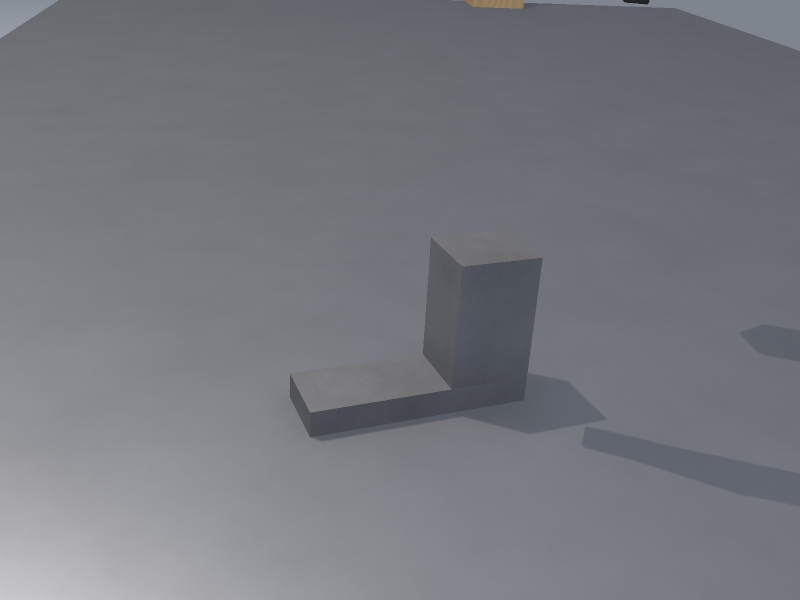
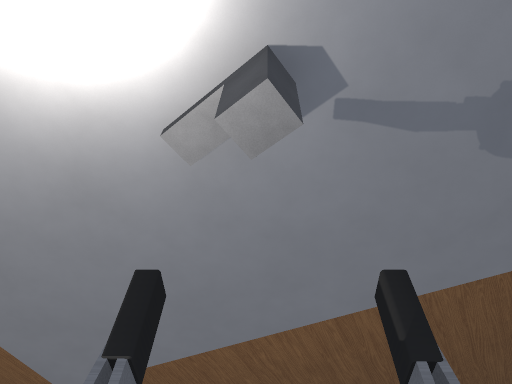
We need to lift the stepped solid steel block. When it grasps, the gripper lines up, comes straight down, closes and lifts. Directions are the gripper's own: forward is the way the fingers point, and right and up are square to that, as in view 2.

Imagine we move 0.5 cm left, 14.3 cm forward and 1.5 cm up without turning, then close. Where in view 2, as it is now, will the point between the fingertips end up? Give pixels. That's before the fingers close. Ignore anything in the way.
(260, 95)

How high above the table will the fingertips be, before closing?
3.5 cm

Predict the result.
It's held firmly, and lifts cleanly.

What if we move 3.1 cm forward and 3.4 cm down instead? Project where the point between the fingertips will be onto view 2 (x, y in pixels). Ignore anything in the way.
(269, 282)

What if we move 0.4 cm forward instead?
(269, 275)

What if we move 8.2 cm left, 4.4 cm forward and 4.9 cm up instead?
(52, 104)
